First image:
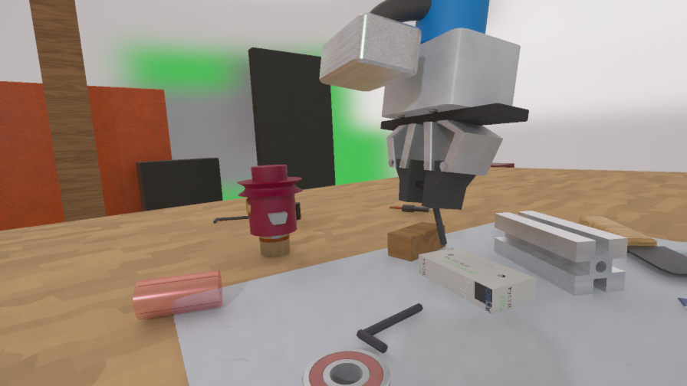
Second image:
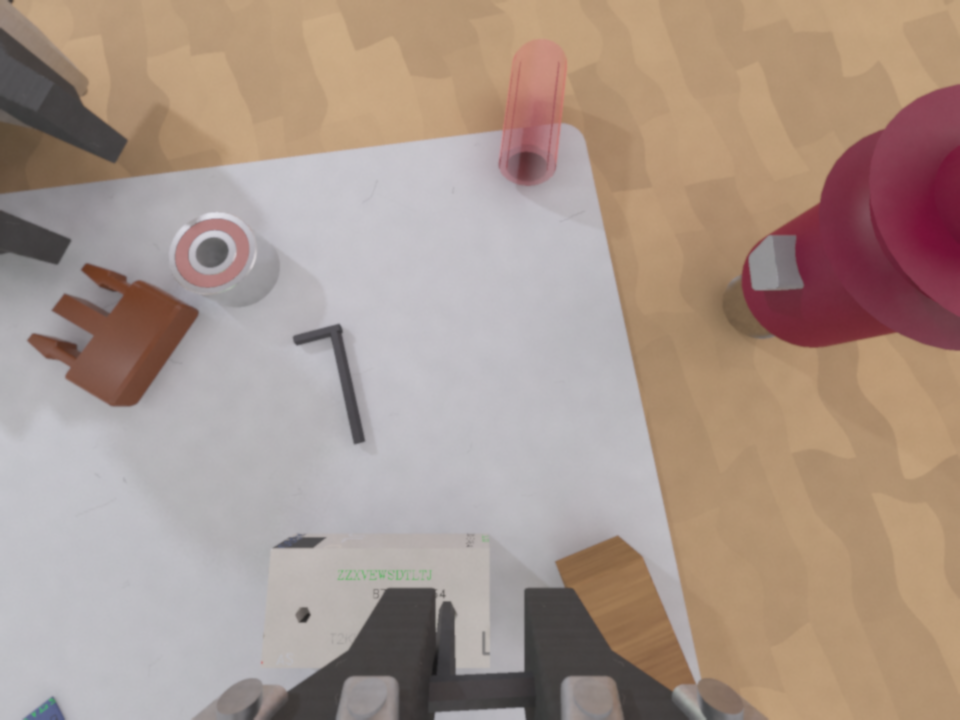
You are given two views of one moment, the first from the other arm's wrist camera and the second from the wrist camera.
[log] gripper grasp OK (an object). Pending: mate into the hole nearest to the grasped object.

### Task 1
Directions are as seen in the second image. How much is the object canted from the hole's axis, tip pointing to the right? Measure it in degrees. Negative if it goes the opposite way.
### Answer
-2

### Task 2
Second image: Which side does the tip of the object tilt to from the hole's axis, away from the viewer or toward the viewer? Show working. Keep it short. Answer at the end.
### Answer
If it were straight, the object would be seen about 27° from end-on
It's seen about 15° from end-on
Its rear end leans 27 - 15 = 12° toward the viewer, so its tip points away from the viewer
=> Away

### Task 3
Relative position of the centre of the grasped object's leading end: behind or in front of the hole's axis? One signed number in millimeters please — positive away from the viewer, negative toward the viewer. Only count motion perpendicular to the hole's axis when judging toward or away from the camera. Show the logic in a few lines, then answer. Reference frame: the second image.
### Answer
The second image: tip at [446, 608], hole at [449, 614]
The first image: tip at [444, 244], hole at [450, 254]
Let g be the gap along the axis, d the offset away from the second image's camera, and s the offset to the right in the second image
s ≈ -1.1 mm
In the second image it looks -1.2 mm out along the axis: 0.46 g + 0.89 d + 0.01 s = -1.2
In the first image it looks 6.5 mm out along the axis: 0.95 g + 0.16 d + 0.27 s = 6.5
Solving: g = 8.1 mm, d = -5.5 mm
=> -5.5

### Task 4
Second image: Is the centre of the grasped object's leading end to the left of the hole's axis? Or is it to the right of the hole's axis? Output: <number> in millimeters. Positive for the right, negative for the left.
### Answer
-1.1

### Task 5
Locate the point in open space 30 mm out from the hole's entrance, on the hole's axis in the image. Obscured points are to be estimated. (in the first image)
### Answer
[450, 209]

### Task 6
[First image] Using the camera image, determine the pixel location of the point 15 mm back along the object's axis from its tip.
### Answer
[439, 222]

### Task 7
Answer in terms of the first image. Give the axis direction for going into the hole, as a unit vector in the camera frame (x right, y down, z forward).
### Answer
[0.05, 0.99, 0.14]

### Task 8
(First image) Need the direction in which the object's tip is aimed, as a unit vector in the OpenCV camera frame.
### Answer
[0.25, 0.96, 0.14]

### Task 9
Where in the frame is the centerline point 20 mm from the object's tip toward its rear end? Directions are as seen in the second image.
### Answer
[445, 640]

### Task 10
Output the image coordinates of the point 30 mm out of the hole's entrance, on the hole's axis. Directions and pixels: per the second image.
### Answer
[436, 702]

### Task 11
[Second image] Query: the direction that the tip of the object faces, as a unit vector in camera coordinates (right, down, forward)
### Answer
[-0.07, 0.35, 0.94]

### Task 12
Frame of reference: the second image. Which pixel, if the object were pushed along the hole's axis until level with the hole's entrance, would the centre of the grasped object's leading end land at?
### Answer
[449, 592]

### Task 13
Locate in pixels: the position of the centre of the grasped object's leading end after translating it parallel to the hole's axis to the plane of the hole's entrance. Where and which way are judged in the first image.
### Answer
[444, 256]
